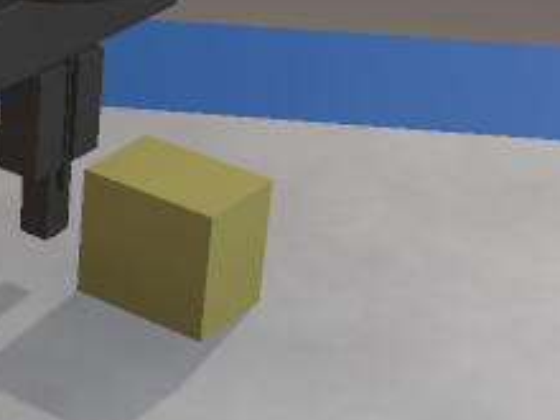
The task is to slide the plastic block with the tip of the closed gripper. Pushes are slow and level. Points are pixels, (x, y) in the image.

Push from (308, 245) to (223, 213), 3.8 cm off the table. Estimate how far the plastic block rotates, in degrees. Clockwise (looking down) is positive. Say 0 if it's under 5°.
0
